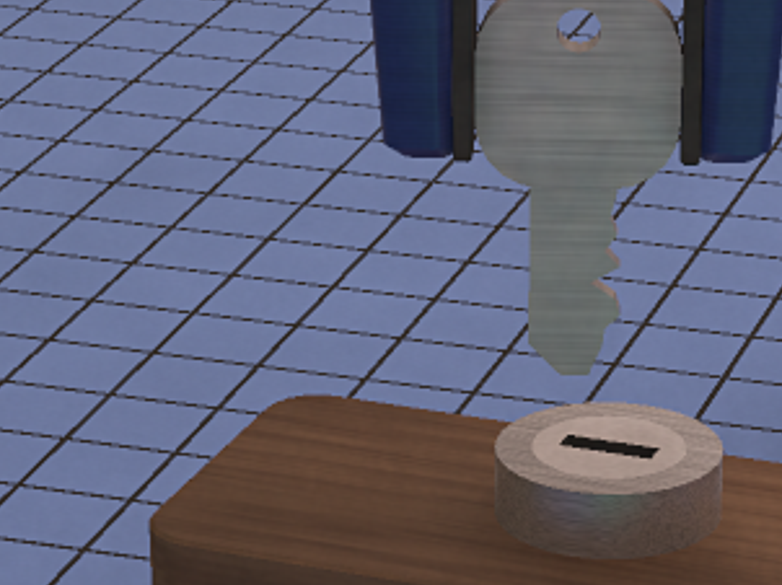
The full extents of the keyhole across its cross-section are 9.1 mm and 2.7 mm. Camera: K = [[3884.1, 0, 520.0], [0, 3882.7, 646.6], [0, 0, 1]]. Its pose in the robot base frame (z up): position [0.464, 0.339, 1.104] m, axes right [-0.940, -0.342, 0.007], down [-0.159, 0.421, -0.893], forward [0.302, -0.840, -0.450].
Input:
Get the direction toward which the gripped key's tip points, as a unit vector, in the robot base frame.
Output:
[0.00, 0.01, -1.00]
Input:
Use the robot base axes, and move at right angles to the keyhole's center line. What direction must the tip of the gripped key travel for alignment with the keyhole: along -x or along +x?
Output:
-x
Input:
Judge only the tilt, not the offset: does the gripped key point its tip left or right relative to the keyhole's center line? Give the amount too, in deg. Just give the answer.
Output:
0°
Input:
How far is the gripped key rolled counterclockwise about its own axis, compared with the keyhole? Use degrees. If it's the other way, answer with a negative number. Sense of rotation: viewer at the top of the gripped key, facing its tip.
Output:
+18
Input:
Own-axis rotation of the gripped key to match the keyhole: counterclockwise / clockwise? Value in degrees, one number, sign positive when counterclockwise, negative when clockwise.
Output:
-18
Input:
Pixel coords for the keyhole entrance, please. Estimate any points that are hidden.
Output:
[609, 447]
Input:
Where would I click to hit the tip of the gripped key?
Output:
[574, 371]
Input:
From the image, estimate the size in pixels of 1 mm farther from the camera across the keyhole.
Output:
4.3
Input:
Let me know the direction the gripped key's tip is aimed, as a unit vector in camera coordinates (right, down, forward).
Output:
[-0.01, 0.90, 0.44]
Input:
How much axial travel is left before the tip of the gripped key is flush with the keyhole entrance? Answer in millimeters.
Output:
7.6 mm
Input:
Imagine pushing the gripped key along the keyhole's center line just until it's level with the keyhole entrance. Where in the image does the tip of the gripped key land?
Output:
[573, 446]
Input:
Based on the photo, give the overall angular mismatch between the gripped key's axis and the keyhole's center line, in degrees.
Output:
1°
